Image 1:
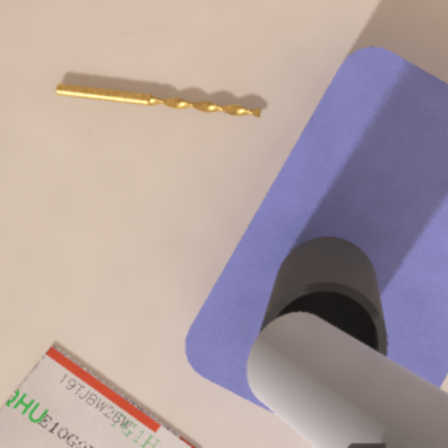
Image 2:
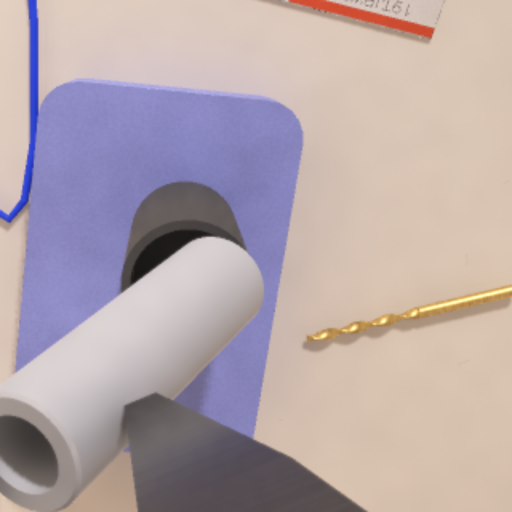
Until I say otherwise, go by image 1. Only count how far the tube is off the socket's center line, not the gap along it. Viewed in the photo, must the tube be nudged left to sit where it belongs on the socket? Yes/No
No

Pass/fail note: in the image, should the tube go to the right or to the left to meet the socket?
To the right

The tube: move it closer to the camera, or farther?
Closer

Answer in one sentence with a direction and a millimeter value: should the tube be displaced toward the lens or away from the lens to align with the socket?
It should be displaced 0.8 mm toward the lens.

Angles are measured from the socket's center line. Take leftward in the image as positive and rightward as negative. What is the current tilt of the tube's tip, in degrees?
27.7°

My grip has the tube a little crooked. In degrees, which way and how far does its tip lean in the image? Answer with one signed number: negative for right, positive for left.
27.7°

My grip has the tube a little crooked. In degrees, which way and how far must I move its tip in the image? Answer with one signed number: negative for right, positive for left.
-27.7°
